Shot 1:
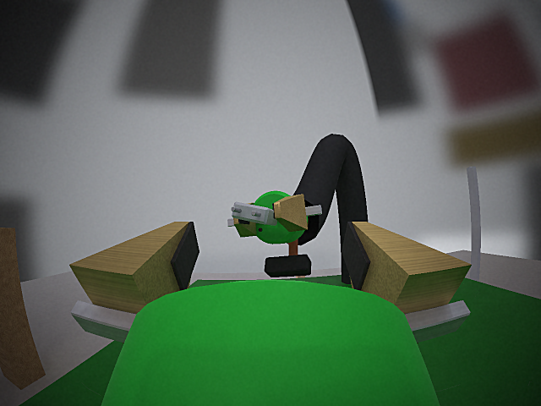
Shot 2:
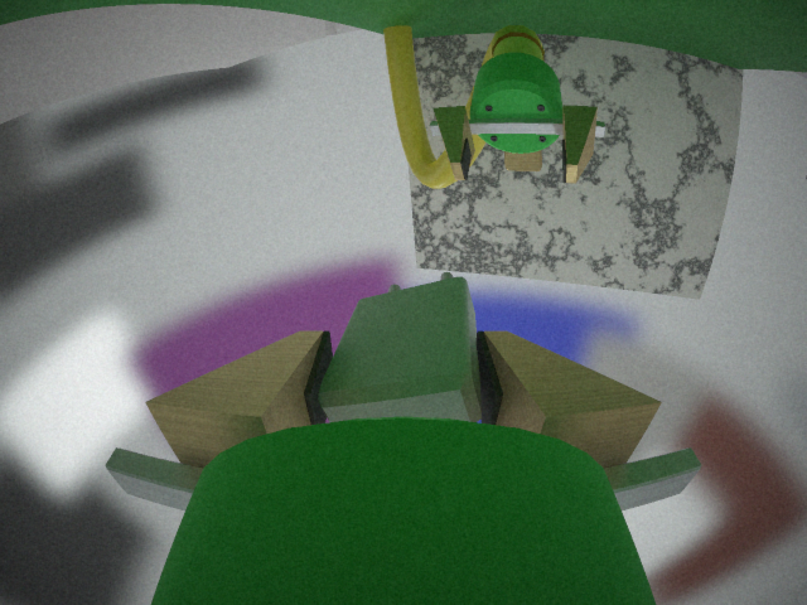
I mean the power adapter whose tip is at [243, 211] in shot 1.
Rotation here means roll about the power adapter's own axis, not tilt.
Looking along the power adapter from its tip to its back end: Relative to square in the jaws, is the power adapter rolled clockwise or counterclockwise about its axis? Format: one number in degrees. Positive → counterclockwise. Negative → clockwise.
-18
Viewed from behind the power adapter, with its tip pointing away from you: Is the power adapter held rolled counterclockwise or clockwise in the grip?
counterclockwise
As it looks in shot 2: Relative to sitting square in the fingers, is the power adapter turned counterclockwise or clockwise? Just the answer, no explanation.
counterclockwise
